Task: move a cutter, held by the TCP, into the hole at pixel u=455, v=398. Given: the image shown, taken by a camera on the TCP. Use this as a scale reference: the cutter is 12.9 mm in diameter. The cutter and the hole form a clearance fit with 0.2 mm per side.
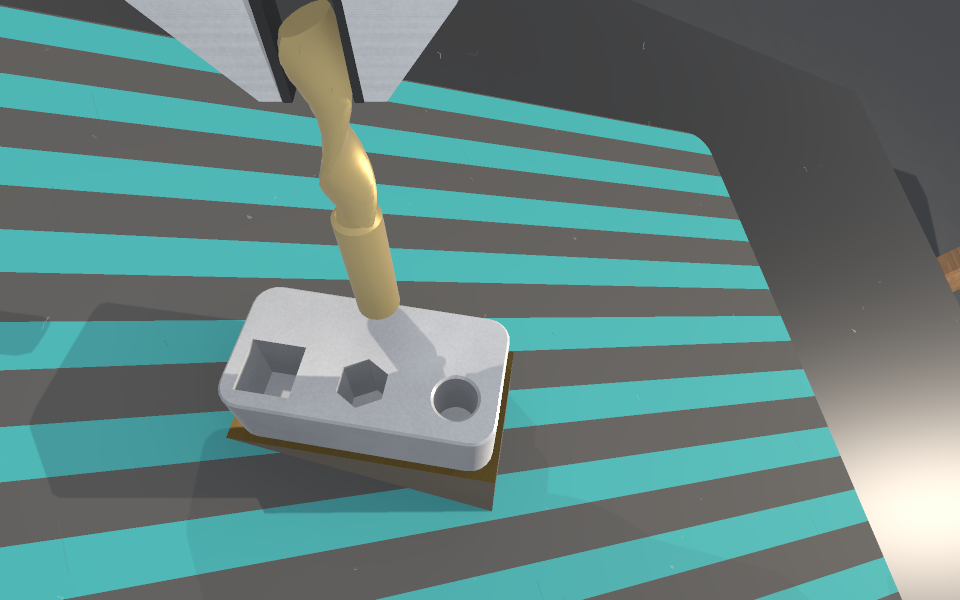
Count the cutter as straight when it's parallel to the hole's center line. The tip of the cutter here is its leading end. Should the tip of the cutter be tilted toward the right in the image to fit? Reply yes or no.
no
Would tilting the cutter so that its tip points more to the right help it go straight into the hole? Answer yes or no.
no
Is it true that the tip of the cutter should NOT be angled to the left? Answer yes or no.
no
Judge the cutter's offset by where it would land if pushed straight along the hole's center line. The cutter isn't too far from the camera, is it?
Yes, it is.
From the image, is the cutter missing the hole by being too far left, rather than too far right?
Yes
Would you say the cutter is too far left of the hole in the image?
Yes
